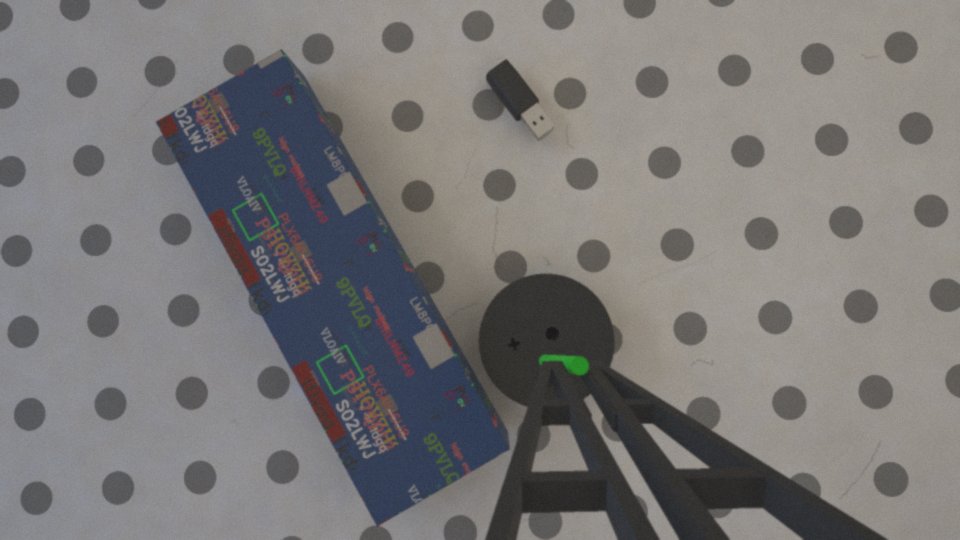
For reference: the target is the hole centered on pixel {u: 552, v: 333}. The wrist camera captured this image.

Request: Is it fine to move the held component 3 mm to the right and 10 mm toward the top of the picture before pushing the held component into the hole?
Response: Not yet. Swing the held component's tail end 3° to the left and 6° toward the bottom of the picture, pivoting on its leading end. Then make that move, and guide it straight in.

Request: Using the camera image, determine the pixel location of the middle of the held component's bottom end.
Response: (545, 361)

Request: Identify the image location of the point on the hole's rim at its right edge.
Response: (559, 333)

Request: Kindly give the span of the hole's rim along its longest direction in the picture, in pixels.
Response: 14 px

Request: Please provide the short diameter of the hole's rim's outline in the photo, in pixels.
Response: 14 px

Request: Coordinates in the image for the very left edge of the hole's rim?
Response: (545, 333)

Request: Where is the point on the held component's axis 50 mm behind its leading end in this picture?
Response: (572, 364)

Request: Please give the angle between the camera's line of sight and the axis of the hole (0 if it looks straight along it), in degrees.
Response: 8°

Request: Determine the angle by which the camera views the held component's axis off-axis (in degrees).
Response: 8°

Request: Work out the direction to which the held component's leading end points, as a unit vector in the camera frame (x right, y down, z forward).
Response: [-0.02, 0.16, 0.99]

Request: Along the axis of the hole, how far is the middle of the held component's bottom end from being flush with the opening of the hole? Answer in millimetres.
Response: Unclear when looking along the axis: about 0 to 9 mm. A look from the side would settle it.

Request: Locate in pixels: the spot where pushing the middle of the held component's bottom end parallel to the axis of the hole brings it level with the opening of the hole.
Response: (544, 359)
